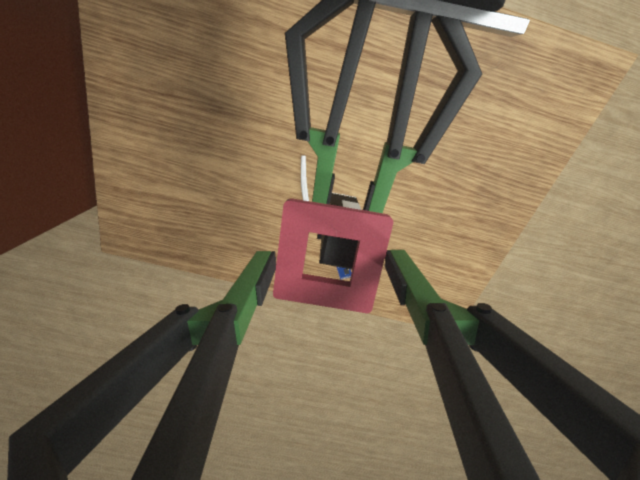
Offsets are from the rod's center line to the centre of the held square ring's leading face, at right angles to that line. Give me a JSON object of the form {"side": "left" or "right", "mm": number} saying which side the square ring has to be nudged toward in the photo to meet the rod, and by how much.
{"side": "right", "mm": 6.3}
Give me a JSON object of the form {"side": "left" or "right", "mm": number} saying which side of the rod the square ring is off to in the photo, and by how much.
{"side": "left", "mm": 6.3}
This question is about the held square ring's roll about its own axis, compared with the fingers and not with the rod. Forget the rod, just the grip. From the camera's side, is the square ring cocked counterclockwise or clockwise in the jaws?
clockwise
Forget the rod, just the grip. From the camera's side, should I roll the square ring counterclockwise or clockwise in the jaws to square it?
counterclockwise
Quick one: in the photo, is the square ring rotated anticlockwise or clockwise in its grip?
It's rotated clockwise in its grip.
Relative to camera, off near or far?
Near
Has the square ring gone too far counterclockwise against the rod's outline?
Yes
